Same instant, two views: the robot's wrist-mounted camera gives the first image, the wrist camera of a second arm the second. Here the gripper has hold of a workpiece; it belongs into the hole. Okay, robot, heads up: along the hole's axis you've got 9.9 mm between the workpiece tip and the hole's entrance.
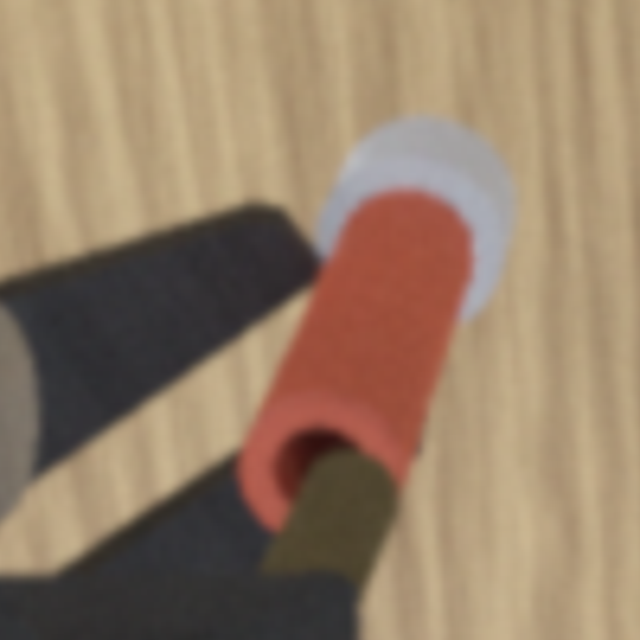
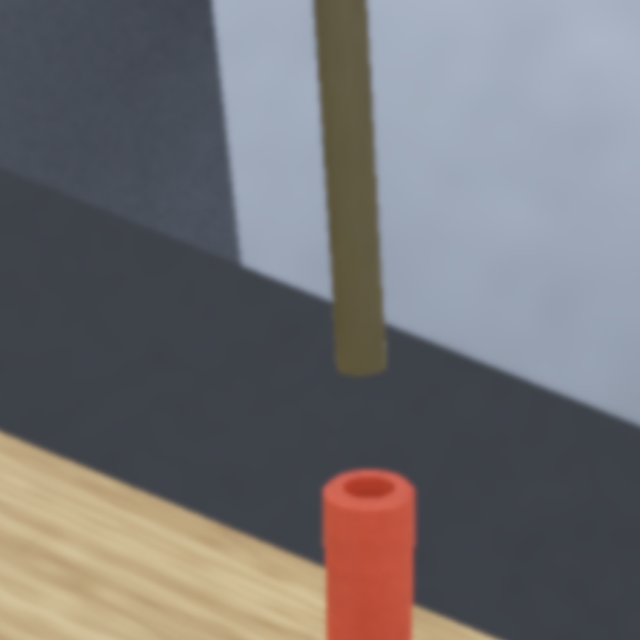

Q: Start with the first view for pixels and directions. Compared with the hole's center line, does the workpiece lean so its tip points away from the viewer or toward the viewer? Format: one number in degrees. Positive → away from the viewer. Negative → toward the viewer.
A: +3

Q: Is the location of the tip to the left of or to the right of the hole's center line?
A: Right

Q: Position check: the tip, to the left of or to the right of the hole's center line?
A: Right

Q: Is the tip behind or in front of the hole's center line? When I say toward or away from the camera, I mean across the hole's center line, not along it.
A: In front

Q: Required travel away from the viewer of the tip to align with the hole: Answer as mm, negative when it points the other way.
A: +3.7

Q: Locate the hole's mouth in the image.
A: (321, 472)

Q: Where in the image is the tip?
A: (352, 496)

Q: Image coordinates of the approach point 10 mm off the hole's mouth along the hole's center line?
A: (288, 554)

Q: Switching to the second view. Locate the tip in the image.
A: (361, 367)

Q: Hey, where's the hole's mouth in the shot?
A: (369, 487)

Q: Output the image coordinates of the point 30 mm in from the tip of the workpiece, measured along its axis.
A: (340, 10)

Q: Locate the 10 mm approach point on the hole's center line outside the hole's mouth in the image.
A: (369, 382)

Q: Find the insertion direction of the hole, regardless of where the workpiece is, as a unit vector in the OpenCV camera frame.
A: [0.00, 0.89, 0.46]

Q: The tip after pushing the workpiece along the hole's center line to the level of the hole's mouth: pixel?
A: (362, 468)

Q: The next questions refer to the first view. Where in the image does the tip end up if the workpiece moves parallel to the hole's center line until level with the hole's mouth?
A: (380, 418)

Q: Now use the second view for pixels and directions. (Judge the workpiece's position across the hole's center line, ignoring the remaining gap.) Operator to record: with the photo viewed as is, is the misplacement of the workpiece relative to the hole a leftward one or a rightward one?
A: Leftward

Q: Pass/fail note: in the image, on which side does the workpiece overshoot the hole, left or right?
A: Left
